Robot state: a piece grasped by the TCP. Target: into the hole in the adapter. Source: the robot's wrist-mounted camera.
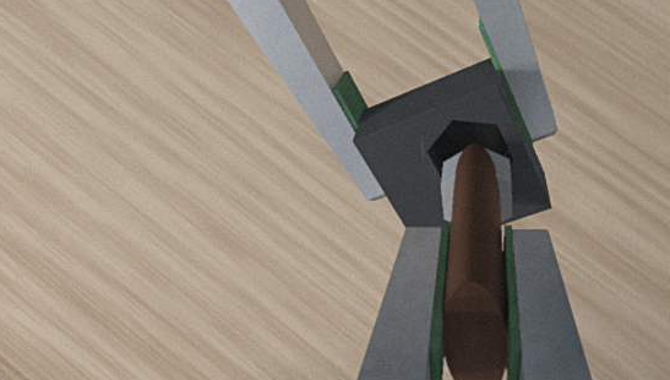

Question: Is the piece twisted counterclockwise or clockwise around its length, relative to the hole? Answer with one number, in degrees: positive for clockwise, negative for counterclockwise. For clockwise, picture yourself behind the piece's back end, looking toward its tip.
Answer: 19.8
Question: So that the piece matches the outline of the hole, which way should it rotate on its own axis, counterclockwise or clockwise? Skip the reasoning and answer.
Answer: counterclockwise
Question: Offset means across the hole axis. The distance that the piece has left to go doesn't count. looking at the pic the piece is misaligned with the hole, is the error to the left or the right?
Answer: to the right
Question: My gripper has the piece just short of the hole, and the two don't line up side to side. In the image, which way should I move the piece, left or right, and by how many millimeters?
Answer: Left, 1.6 mm
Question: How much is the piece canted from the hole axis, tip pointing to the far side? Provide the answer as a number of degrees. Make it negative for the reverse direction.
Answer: 3.0
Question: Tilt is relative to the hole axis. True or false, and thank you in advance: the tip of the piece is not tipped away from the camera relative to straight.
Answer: False
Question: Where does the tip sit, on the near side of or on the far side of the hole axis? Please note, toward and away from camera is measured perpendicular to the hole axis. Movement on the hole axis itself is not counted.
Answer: far side
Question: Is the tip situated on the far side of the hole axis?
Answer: yes
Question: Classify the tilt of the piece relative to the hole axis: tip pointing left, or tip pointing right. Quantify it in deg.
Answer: right, 1.1°
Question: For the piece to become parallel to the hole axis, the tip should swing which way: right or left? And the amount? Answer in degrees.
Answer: left, 1.1°
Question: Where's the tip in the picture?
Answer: (477, 175)
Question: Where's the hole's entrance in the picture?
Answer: (470, 155)
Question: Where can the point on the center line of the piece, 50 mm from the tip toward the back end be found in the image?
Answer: (475, 333)
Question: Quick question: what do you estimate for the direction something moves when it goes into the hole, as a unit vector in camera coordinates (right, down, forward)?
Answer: [0.02, -0.54, 0.84]
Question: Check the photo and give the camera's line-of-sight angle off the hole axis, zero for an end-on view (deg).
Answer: 30.7°
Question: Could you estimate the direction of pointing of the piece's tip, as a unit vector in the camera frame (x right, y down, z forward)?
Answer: [0.04, -0.49, 0.87]
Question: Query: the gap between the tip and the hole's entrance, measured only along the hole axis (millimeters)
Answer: 0.6 mm
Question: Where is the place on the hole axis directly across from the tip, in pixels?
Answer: (470, 157)
